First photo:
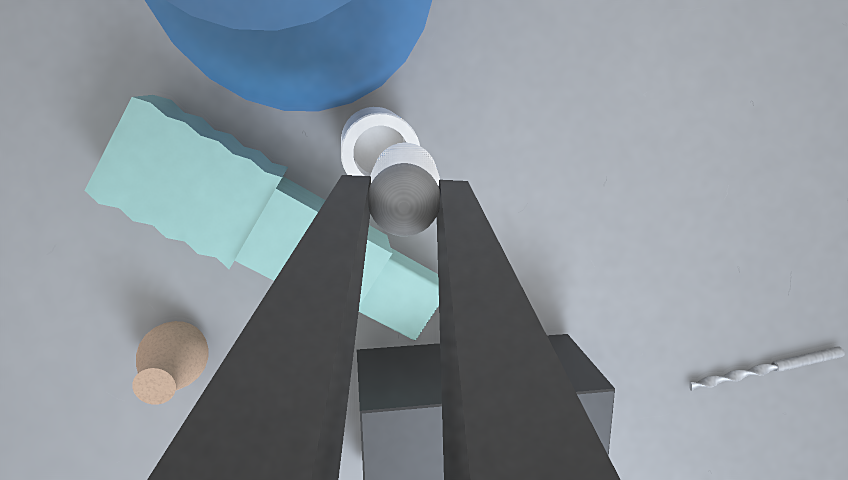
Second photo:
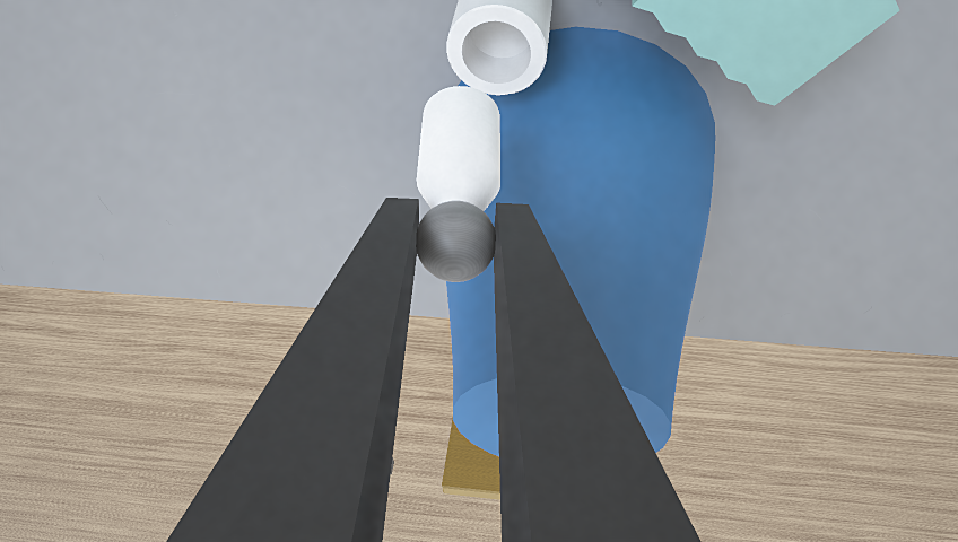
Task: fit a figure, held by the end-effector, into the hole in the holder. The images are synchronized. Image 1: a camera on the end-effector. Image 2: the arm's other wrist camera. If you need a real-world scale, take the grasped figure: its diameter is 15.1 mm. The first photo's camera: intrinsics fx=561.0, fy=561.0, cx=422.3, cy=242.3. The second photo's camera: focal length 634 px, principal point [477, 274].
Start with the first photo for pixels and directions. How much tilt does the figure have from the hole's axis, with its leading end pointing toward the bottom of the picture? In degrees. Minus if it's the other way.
+1.2
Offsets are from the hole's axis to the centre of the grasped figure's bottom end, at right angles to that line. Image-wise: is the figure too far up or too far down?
Too far down
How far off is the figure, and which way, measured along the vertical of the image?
1.6 mm toward the bottom
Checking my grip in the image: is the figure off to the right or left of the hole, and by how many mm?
Right, 4.2 mm
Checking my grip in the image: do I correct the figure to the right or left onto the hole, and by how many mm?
Left, 4.2 mm
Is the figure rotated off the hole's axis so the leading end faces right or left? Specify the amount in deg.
Right, 6.5°
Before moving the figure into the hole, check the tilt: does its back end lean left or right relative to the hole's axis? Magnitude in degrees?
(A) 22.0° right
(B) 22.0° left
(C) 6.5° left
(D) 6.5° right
C
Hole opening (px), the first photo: [381, 153]
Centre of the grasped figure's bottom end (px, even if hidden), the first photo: [405, 174]
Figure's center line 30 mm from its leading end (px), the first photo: [404, 197]
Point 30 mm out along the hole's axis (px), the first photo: [389, 171]
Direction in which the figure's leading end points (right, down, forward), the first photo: [-0.02, -0.27, 0.96]
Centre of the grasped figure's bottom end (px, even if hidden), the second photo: [461, 116]
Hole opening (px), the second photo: [496, 53]
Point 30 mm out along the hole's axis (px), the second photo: [479, 140]
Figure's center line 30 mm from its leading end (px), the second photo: [456, 231]
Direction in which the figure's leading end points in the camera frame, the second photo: [0.01, -0.80, 0.60]
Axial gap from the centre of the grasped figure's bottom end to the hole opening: 25.1 mm
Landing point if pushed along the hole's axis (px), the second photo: [477, 45]
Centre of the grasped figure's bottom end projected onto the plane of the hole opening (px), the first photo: [395, 159]
